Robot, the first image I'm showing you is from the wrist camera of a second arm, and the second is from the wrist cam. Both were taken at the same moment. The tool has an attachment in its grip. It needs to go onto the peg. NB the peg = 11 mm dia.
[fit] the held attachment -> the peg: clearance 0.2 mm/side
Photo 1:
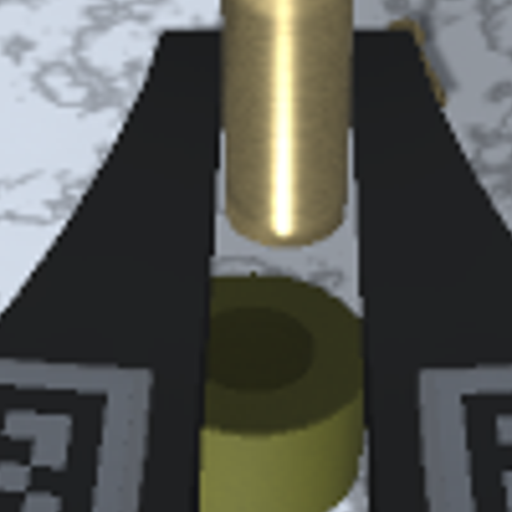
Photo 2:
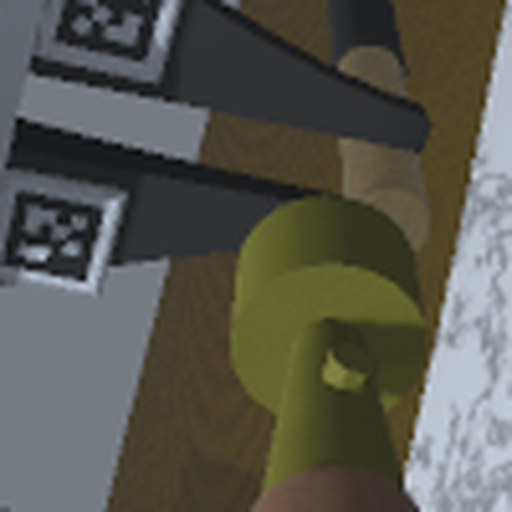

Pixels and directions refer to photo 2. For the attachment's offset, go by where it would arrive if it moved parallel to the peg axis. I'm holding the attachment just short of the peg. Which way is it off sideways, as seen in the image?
Left.

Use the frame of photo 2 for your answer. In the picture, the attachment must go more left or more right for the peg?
More right

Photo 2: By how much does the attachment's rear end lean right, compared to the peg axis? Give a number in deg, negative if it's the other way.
0
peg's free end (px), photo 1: (286, 215)
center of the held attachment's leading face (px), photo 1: (252, 348)
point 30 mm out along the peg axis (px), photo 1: (284, 416)
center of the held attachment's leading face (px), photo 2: (327, 273)
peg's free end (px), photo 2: (388, 229)
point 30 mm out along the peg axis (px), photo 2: (404, 355)
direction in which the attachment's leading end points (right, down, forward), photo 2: [0.00, -0.32, 0.95]
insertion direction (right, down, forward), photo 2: [0.00, -0.30, 0.96]
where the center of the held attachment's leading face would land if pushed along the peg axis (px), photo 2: (325, 233)
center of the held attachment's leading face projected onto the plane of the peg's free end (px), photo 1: (252, 269)
